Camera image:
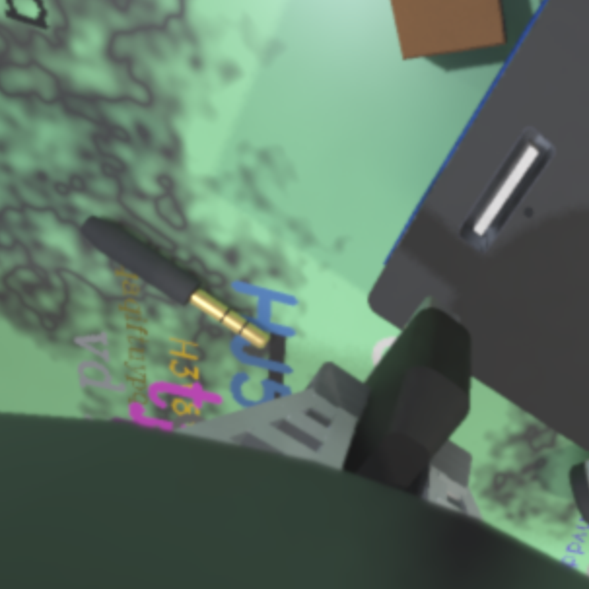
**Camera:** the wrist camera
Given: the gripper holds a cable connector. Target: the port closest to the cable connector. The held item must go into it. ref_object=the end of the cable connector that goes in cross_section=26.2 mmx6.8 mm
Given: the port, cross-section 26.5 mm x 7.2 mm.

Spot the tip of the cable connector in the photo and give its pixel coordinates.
[401, 364]
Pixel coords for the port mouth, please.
[504, 193]
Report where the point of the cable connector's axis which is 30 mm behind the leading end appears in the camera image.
[378, 455]
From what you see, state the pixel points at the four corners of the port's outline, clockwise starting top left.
[528, 125], [556, 149], [483, 253], [456, 233]
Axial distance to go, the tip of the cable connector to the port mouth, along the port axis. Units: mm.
Unclear from nearly end-on: probably 39 to 54 mm. A look from the side would settle it.
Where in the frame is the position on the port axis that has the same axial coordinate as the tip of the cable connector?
[498, 257]
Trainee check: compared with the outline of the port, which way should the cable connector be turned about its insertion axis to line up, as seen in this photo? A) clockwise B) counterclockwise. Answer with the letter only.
B
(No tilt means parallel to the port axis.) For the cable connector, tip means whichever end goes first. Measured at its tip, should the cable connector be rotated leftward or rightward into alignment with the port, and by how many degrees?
Rightward, 2°
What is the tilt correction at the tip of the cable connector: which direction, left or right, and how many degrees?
Right, 2°
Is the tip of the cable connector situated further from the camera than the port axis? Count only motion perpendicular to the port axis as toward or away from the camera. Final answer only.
yes
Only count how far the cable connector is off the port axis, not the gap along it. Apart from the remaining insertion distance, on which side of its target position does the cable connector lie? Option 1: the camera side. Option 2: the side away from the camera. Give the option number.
2
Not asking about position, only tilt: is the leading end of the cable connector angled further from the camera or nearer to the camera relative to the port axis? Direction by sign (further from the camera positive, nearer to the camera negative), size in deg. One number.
4
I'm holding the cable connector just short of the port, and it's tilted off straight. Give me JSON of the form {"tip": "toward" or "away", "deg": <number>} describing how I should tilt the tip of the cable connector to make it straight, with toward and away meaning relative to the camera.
{"tip": "toward", "deg": 4}
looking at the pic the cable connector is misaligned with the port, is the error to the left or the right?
to the left
